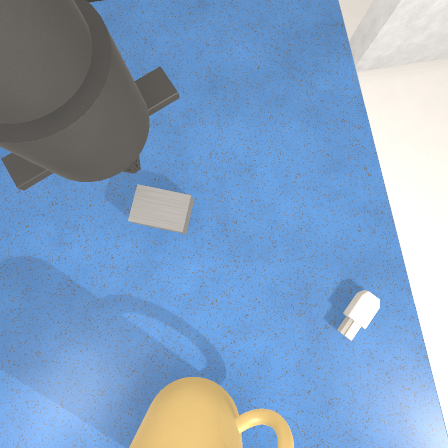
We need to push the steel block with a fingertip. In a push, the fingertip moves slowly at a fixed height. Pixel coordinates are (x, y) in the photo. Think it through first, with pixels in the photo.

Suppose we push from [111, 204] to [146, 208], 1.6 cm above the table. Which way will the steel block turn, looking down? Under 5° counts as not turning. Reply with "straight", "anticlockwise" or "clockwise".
Center of mass: [162, 210]
Looking along the push, its line passes 0.1 cm right of the center of mass.
That leaves almost no lever to turn it.
Answer: straight
